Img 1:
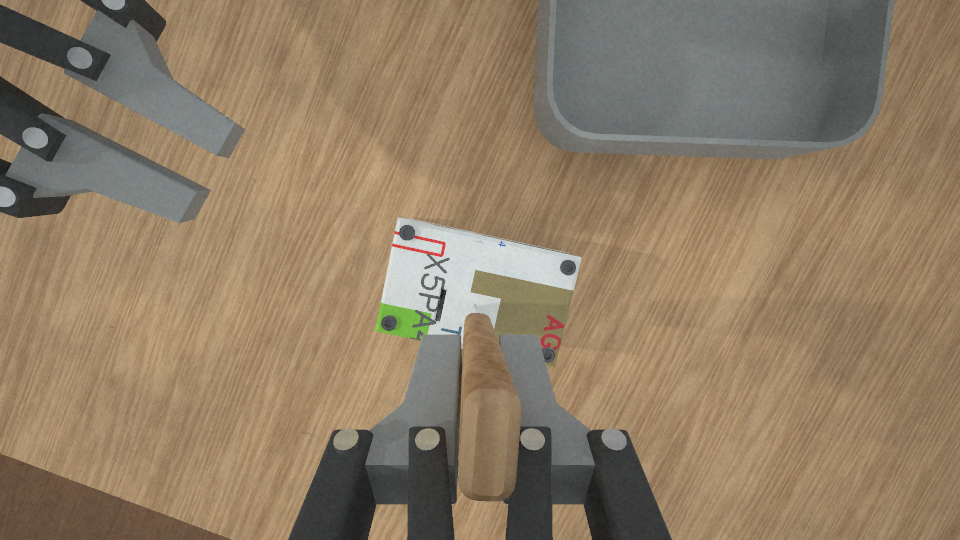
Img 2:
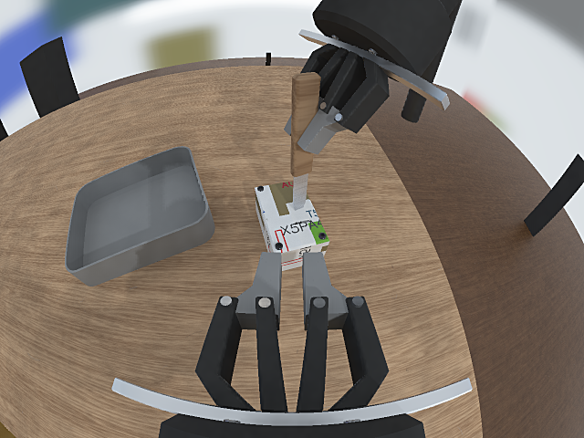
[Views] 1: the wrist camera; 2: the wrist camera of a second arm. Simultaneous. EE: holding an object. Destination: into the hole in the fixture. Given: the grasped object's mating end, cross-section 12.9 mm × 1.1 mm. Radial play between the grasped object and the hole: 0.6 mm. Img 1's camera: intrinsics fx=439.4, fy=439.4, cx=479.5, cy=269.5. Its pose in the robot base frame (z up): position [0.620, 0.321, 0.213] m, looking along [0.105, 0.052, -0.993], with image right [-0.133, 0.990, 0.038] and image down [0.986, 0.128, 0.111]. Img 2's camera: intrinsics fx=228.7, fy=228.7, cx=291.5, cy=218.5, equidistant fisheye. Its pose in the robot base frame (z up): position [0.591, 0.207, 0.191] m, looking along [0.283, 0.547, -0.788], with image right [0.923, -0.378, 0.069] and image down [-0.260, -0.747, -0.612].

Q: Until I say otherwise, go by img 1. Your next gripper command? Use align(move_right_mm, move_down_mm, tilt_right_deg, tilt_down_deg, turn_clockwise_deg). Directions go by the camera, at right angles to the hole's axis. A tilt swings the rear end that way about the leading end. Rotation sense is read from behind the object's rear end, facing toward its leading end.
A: align(-14.2, -4.8, 0, 4, 8)
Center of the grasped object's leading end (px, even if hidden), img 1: (473, 316)
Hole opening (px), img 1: (440, 305)
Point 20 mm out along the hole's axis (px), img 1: (437, 315)
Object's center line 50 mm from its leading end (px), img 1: (476, 340)
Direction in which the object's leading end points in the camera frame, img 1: [-0.03, -0.05, 1.00]
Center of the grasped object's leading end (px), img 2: (298, 208)
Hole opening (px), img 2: (302, 221)
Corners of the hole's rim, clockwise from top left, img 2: (294, 222), (309, 219), (309, 221), (295, 224)
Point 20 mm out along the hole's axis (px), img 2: (304, 207)
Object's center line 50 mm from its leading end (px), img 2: (301, 169)
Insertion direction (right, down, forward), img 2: [-0.07, 0.61, 0.79]
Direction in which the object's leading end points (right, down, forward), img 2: [-0.02, 0.58, 0.81]
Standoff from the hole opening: 0.4 mm
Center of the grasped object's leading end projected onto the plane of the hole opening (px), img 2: (298, 209)
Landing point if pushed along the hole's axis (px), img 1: (473, 316)
